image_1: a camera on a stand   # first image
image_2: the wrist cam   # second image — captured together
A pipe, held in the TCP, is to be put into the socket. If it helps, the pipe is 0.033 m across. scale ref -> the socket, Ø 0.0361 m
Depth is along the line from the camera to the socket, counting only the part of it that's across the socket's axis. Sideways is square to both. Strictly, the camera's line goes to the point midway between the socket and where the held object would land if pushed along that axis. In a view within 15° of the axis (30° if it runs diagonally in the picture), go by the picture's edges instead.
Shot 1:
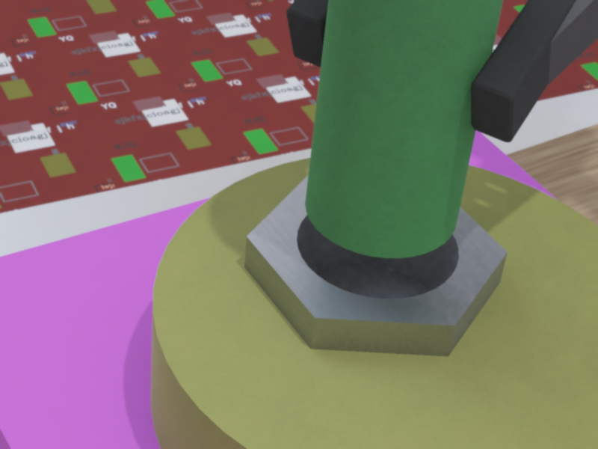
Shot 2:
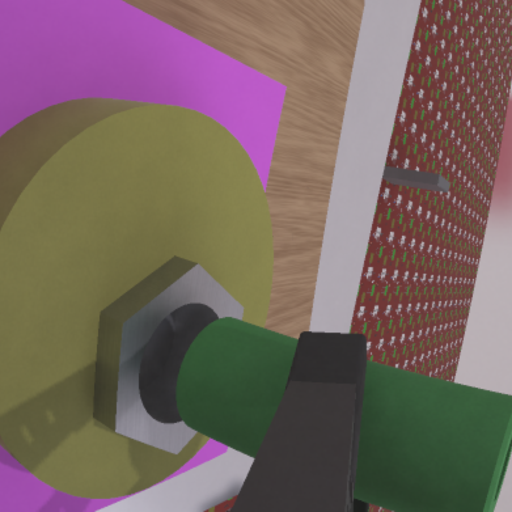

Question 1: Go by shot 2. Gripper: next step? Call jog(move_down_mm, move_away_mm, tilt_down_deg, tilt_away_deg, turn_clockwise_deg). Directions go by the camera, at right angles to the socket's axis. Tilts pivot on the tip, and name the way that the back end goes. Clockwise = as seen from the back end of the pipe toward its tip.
jog(0.9, -0.8, 0, 0, 0)
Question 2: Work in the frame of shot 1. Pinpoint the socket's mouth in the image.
[377, 244]
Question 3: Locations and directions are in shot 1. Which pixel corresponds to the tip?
[381, 208]
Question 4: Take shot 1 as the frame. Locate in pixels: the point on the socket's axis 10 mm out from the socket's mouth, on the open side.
[383, 208]
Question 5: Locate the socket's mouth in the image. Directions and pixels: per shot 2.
[185, 364]
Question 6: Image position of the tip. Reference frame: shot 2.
[217, 375]
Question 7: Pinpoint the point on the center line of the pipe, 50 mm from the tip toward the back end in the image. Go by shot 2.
[390, 437]
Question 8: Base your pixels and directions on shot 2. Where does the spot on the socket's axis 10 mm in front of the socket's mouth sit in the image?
[212, 376]
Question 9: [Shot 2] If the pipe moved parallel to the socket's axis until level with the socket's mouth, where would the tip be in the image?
[187, 362]
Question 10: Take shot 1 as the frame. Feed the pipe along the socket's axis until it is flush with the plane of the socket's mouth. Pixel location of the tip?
[375, 246]
